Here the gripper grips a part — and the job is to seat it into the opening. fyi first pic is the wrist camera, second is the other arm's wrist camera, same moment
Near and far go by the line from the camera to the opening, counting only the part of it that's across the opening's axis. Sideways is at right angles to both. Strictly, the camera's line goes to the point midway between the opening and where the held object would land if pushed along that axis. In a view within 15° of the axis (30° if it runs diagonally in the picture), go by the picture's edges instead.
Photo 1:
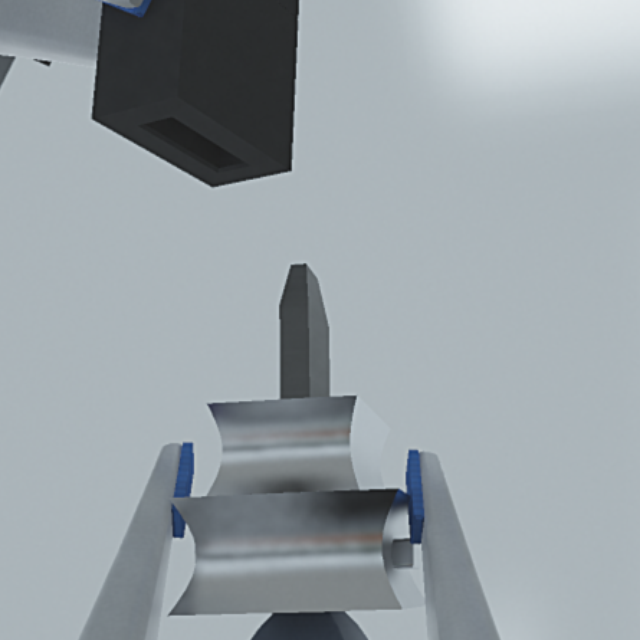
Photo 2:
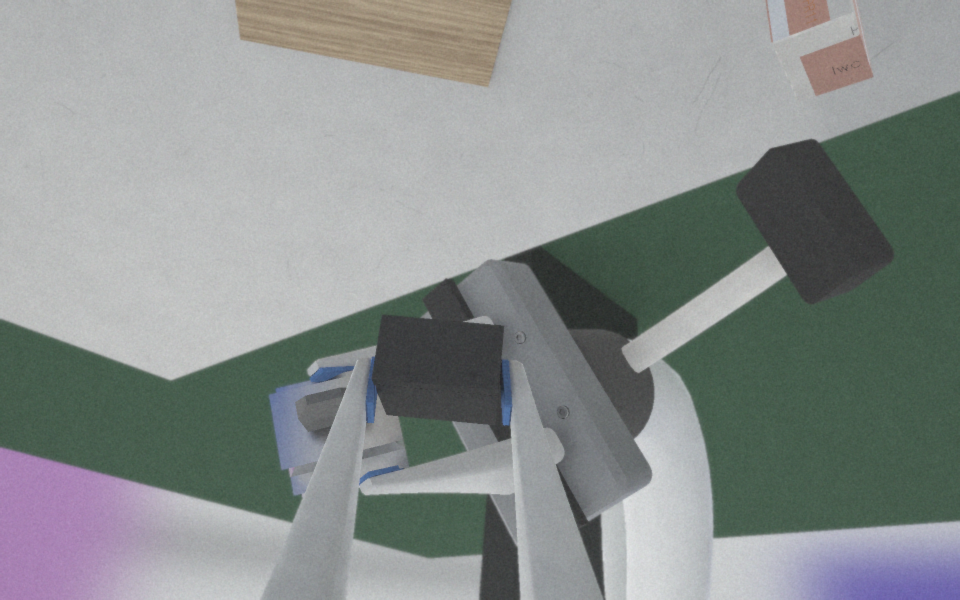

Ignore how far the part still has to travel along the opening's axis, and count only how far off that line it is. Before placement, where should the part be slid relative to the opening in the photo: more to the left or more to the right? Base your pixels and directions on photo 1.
It should be slid more to the left.
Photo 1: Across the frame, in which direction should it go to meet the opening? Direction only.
left
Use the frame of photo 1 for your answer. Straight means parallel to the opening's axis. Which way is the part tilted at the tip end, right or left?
Left
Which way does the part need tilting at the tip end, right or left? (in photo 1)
Right
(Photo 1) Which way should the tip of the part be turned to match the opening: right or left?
Right
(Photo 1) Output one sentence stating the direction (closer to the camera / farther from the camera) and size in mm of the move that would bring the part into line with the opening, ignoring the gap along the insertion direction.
Move it 26.8 mm closer to the camera.
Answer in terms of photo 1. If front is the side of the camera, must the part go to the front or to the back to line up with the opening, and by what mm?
To the front, 26.8 mm.
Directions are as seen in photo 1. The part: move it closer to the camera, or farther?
Closer
